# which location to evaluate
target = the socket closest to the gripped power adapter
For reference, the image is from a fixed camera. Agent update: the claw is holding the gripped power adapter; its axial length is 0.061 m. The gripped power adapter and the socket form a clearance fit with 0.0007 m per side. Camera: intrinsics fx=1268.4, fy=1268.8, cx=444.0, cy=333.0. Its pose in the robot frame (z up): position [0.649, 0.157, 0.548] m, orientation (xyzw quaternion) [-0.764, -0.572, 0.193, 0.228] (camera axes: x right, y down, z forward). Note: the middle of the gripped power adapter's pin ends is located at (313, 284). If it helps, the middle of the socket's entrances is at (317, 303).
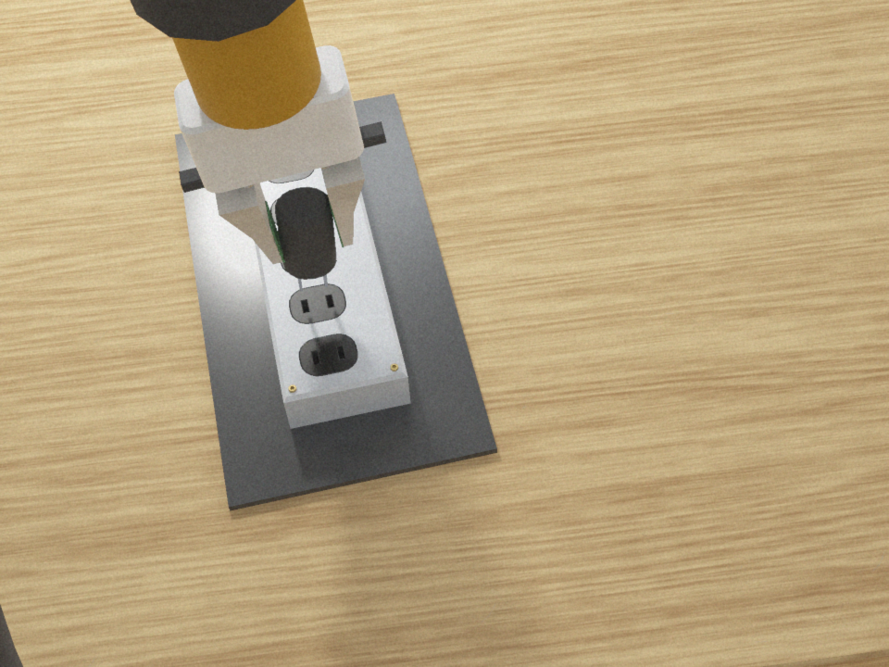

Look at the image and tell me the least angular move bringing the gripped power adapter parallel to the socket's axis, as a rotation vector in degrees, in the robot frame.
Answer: [3, 0, 0]
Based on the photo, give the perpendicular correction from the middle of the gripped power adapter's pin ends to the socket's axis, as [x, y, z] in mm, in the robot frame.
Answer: [3.5, 0.1, 0.0]
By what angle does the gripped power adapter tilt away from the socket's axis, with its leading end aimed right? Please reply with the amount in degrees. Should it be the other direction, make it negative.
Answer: -3
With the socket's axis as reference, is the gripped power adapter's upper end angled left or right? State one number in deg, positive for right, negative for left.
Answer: 3
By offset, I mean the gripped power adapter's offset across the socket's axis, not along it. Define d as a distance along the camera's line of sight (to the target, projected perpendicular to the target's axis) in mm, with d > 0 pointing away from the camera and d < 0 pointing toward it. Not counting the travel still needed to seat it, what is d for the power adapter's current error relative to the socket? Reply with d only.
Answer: 3
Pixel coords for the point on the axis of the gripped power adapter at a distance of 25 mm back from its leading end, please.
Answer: (309, 253)
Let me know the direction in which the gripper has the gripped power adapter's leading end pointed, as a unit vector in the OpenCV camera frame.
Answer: [-0.01, 0.58, 0.82]
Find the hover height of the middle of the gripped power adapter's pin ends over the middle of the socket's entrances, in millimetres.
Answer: 12
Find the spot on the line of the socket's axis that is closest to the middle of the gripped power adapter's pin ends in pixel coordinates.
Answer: (314, 290)
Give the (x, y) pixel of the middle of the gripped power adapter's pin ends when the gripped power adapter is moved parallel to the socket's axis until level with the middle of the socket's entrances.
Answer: (315, 298)
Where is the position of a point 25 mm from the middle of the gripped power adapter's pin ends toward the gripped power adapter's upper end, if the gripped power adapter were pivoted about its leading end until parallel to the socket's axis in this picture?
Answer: (306, 253)
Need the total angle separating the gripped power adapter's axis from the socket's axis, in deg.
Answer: 3
